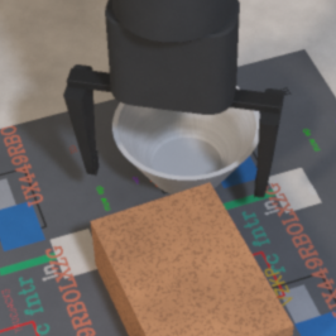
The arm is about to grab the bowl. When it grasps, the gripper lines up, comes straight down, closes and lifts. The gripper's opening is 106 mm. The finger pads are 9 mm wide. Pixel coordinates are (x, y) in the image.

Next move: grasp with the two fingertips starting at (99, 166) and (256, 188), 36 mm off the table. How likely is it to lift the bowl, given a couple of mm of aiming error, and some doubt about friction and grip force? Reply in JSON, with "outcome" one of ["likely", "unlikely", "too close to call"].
{"outcome": "unlikely"}
